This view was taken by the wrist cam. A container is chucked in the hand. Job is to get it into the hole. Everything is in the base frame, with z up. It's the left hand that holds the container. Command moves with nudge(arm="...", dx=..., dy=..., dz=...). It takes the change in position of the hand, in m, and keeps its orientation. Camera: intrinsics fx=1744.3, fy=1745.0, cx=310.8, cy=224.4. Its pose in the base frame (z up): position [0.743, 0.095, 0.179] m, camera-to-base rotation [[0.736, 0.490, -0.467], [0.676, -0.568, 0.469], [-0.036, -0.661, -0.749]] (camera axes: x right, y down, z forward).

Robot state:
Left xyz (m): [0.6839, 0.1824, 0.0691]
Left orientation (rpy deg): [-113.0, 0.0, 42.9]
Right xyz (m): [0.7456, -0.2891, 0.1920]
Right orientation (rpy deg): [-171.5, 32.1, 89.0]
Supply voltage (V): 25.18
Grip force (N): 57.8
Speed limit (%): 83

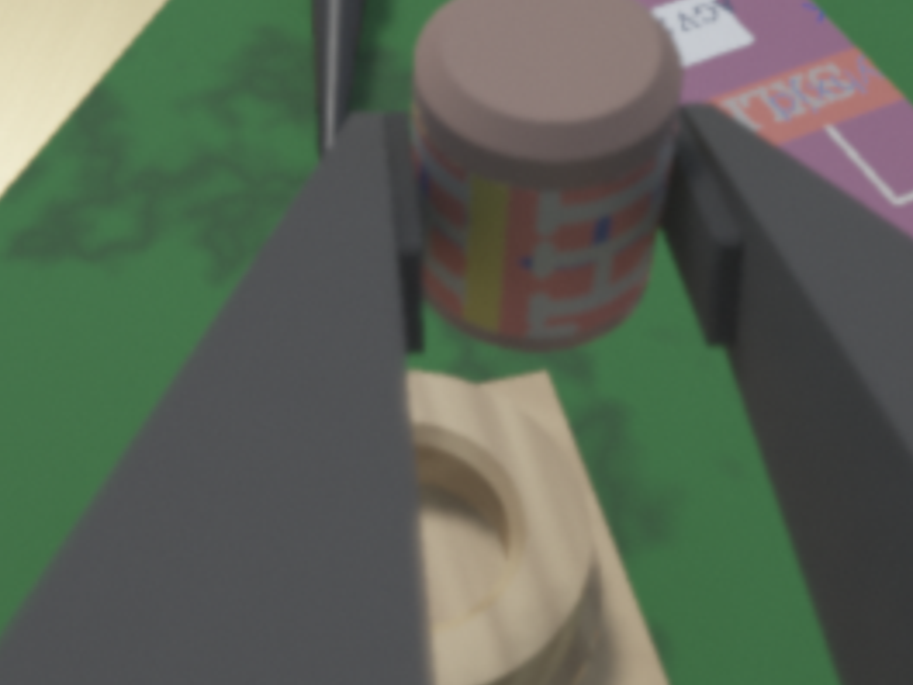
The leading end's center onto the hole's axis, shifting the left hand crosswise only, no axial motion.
nudge(arm="left", dx=-0.0062, dy=-0.0098, dz=0.0000)
